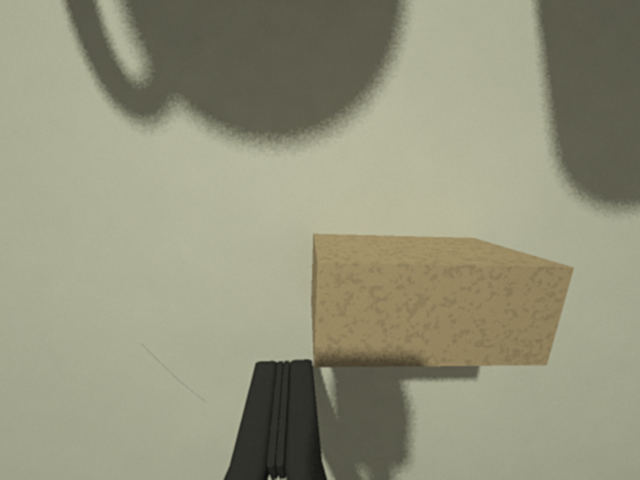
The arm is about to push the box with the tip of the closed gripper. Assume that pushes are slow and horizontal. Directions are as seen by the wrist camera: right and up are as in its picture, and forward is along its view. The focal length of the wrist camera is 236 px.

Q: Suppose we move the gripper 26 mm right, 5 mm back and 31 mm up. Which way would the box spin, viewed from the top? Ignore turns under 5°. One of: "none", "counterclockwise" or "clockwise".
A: clockwise

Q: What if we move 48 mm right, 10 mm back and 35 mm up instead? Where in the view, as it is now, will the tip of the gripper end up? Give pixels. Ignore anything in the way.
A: (414, 287)

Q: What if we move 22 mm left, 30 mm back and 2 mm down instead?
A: (188, 432)

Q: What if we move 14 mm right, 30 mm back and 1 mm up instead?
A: (318, 422)

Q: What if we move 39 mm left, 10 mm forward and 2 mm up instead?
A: (199, 352)

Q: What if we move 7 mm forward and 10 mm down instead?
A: (286, 383)

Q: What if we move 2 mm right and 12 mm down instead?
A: (289, 398)
